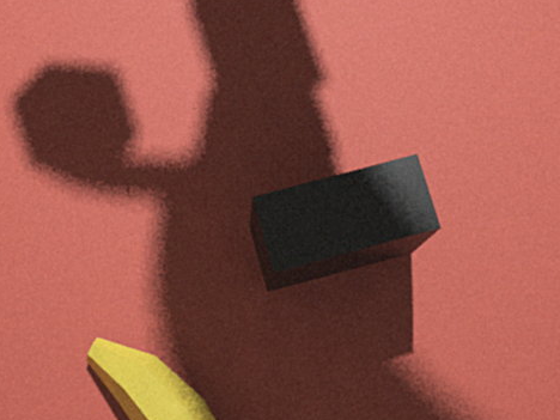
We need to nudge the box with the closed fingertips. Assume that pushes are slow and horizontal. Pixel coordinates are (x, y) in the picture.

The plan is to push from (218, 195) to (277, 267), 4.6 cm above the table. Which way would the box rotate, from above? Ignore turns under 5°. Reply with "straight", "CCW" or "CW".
CCW
